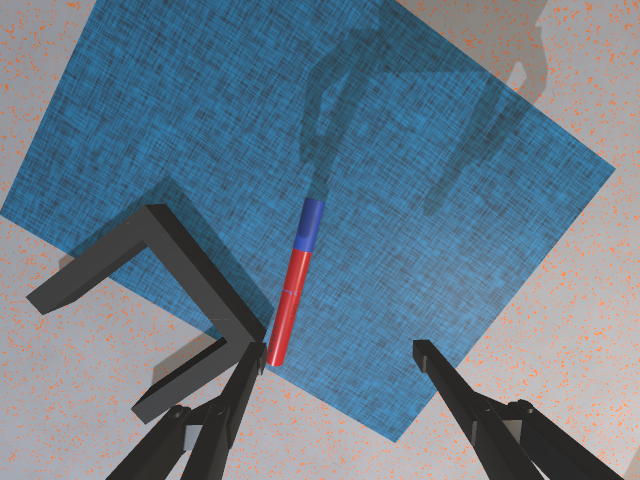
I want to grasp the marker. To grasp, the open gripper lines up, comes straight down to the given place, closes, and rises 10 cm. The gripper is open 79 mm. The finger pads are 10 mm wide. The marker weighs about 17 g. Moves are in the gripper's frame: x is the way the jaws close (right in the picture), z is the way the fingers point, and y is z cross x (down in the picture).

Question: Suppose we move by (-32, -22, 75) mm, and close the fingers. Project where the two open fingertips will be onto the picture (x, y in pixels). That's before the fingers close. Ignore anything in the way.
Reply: (244, 272) and (341, 271)

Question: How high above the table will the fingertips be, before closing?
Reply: 6 mm

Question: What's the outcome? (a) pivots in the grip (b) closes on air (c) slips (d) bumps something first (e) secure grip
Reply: e
